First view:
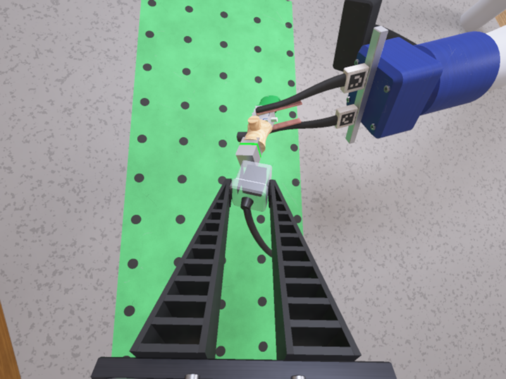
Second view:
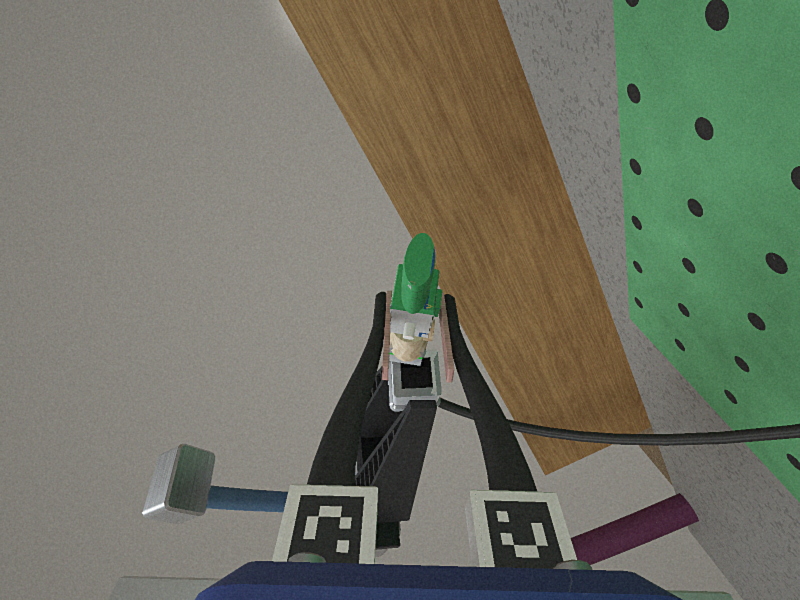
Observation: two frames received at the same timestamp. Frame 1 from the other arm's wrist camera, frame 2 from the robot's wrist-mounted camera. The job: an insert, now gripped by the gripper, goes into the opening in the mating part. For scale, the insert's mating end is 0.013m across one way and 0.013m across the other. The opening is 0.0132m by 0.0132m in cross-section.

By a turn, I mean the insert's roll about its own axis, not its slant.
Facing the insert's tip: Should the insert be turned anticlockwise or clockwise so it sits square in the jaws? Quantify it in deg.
7 degrees clockwise
